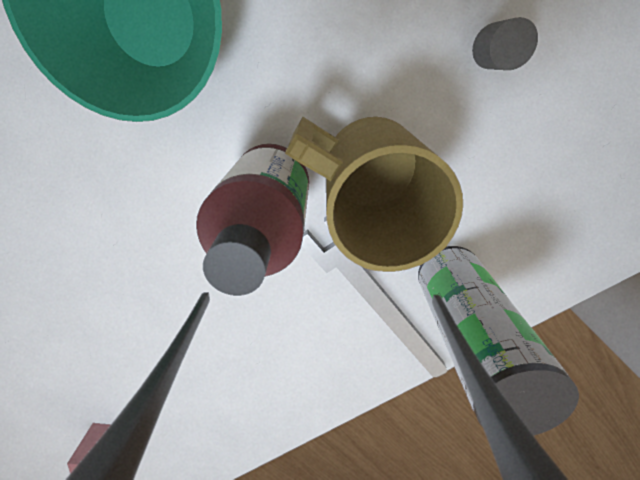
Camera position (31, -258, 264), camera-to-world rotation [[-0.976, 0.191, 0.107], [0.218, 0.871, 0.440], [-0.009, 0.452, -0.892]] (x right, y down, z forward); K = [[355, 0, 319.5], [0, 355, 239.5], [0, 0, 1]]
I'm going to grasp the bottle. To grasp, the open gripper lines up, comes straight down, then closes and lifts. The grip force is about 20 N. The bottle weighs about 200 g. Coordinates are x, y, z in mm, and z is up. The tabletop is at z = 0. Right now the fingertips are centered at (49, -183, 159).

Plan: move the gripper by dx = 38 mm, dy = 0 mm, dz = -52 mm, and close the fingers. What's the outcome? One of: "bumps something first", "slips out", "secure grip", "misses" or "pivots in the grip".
secure grip

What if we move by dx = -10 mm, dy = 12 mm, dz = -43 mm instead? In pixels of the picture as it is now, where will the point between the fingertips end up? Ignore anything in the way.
(347, 261)

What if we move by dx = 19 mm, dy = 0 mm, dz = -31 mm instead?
(280, 263)

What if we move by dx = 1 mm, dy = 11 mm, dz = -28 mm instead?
(324, 278)

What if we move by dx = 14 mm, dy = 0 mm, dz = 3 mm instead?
(281, 308)
